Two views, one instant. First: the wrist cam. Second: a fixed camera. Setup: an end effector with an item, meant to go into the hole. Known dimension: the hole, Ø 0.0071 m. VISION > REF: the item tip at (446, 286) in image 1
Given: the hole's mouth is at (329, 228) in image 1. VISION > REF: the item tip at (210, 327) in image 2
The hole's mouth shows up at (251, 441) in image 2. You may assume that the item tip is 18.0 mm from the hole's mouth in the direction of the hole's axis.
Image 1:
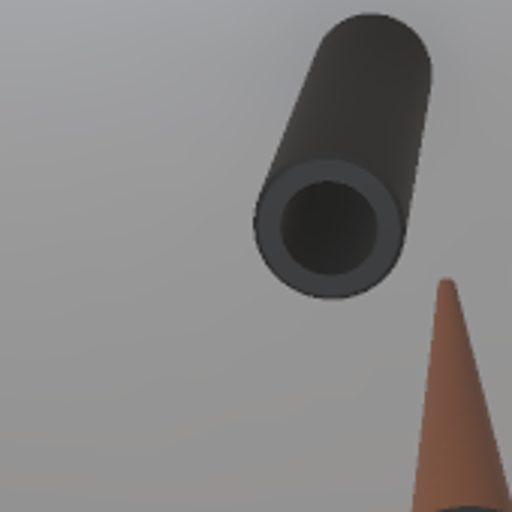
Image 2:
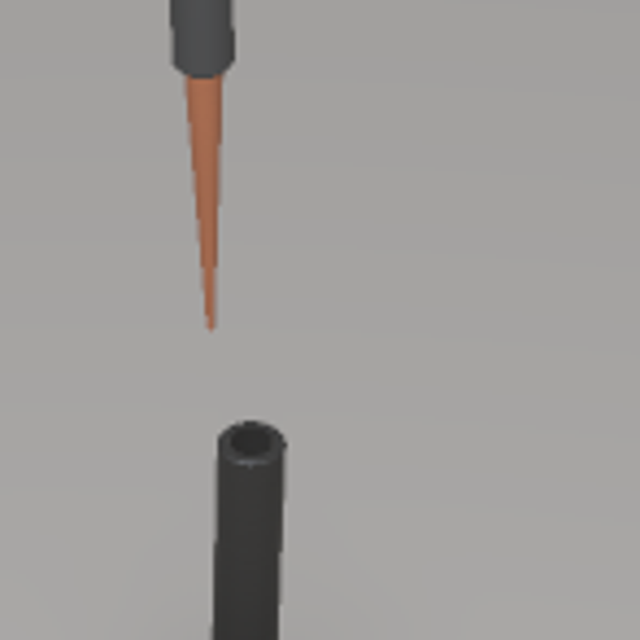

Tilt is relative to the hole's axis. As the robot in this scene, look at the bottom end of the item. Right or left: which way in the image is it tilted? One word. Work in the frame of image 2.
right
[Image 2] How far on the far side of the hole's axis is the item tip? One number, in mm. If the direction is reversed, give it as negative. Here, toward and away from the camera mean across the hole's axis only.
6
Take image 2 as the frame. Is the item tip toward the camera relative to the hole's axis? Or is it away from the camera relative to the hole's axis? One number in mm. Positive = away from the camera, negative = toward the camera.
6
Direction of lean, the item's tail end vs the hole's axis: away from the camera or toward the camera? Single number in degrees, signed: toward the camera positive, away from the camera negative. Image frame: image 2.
-2
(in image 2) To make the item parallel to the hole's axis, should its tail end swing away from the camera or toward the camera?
toward
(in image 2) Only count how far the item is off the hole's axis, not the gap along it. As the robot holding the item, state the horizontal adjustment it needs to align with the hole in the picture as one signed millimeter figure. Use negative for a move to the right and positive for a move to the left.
-7 mm
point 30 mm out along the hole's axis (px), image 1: (290, 367)
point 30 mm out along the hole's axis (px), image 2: (256, 290)
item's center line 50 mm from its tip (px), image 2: (203, 53)
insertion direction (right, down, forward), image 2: [0.05, 0.70, 0.71]
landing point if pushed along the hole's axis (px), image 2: (208, 417)
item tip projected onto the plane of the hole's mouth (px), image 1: (455, 210)
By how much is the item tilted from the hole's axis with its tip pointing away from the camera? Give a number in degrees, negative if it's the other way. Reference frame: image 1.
1
